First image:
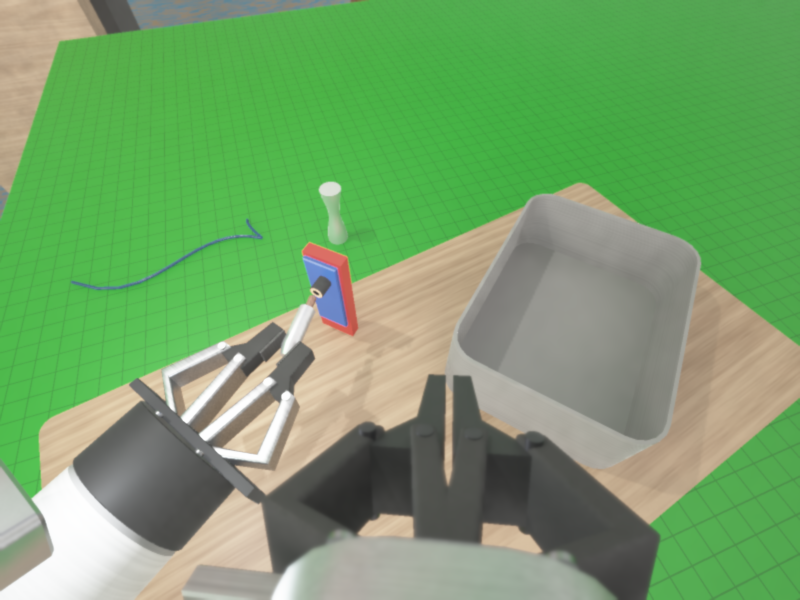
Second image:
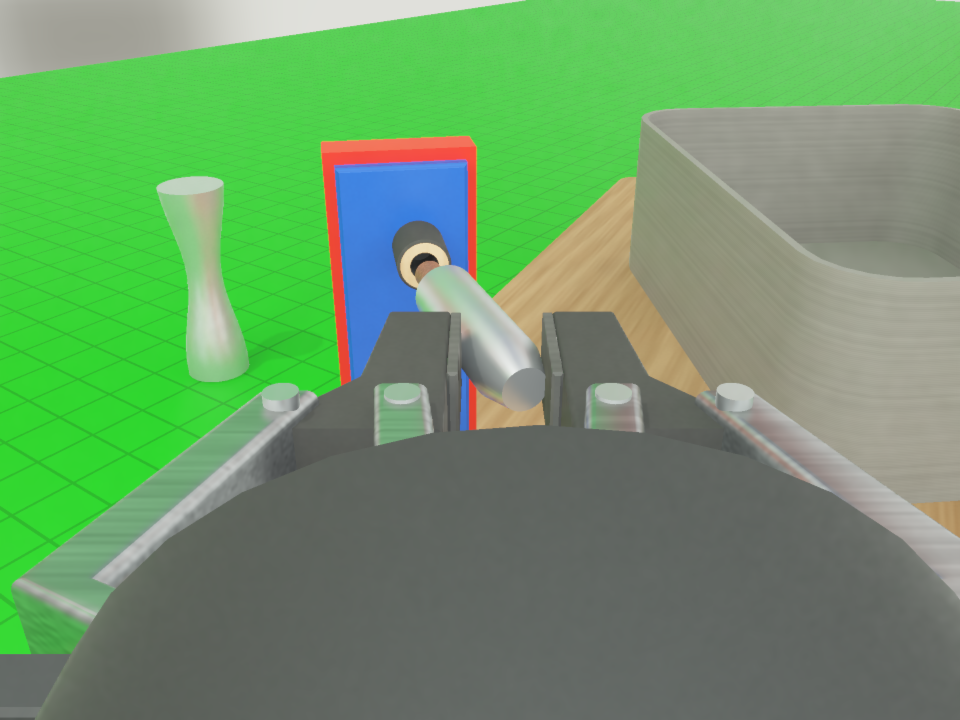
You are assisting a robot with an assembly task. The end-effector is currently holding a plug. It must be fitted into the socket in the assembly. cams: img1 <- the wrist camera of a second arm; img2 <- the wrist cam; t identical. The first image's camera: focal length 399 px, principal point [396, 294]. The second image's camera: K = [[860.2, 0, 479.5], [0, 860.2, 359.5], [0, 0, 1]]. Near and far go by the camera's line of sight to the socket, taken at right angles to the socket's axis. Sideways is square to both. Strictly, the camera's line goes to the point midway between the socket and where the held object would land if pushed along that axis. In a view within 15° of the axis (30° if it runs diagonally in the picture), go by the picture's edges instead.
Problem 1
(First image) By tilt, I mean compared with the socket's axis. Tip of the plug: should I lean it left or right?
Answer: Right.
